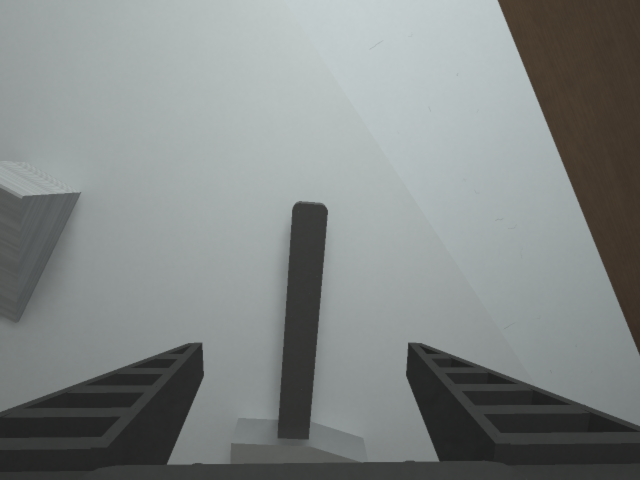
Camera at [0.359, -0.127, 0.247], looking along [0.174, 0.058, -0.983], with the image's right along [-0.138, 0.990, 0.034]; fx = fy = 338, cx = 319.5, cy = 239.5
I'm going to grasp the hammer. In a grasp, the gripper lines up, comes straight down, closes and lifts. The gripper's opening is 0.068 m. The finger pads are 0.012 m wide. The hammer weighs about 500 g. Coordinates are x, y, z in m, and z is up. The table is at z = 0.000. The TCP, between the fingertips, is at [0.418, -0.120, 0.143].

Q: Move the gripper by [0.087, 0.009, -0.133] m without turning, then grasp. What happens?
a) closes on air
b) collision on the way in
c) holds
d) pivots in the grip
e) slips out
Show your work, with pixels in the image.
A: Open fingertips: [259, 372] and [347, 372]
Their height above the table: 0.009 m
Way in: clear.
The fingers overlap it by 0.011 m from their tips.
Width at the pads: 0.025 m
Once gripped, the pads press on it about 5° from head-on.
Weight: about 500 g
Center of mass: [289, 435], 0.052 m horizontally from the middle of where it's gripped
That's more twist than the pads can resist.
Answer: d
